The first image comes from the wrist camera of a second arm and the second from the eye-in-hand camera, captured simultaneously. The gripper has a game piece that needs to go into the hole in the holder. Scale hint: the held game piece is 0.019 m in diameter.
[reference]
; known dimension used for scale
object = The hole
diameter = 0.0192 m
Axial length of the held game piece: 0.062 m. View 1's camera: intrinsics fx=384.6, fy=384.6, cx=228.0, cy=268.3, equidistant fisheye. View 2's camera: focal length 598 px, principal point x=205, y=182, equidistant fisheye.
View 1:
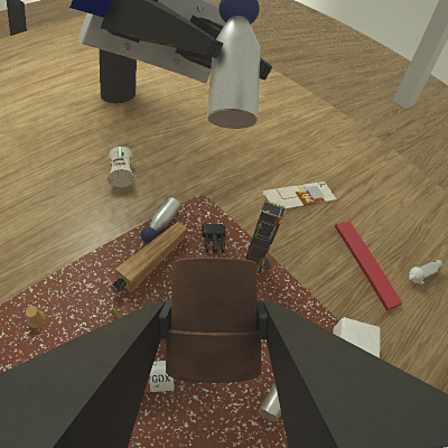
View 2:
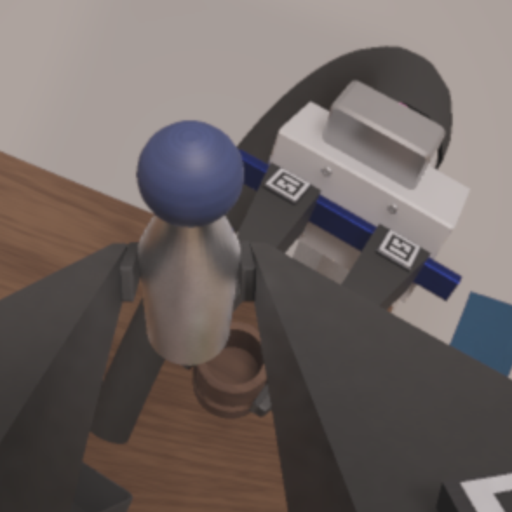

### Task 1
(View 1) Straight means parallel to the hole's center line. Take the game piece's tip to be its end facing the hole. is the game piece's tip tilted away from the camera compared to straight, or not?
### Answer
yes
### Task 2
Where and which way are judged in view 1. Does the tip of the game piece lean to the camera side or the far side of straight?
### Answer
It leans to the far side, by 5.4°.
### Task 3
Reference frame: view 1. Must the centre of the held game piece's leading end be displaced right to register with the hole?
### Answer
no
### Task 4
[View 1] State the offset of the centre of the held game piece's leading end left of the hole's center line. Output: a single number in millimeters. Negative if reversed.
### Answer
-5
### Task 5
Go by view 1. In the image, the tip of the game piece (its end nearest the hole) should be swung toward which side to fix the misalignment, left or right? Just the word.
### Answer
right
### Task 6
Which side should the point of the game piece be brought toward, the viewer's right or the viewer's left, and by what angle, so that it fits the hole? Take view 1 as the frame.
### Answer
The viewer's right, 2.5°
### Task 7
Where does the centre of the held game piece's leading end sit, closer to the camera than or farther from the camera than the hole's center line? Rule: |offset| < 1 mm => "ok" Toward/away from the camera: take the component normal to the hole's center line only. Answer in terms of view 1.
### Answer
farther
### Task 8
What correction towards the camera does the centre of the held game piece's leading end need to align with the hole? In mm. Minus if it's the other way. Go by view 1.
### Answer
+17
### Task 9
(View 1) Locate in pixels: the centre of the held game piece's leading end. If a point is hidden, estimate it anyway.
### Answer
x=232, y=120
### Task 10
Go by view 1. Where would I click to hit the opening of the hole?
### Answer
x=214, y=262
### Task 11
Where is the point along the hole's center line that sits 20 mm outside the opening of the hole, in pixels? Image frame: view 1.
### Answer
x=216, y=196
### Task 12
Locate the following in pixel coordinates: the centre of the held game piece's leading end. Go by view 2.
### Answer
x=188, y=328
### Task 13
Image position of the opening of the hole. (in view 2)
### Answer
x=234, y=356
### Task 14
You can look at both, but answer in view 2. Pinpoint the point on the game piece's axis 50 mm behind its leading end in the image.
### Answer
x=189, y=189
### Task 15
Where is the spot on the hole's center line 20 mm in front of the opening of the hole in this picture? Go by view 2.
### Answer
x=238, y=335
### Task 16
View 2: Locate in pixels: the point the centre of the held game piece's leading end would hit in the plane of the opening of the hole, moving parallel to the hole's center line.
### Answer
x=191, y=390
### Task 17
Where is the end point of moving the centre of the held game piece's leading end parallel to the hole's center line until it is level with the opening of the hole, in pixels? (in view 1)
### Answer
x=230, y=268
